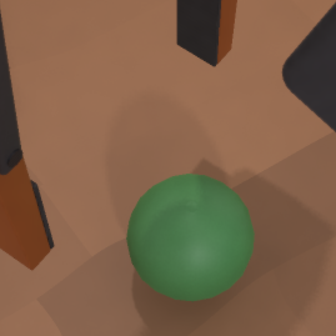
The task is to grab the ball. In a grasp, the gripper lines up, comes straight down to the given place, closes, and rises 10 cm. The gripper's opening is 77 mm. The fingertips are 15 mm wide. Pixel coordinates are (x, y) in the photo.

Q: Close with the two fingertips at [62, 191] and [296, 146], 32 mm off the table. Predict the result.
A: It slips out as the fingers close.
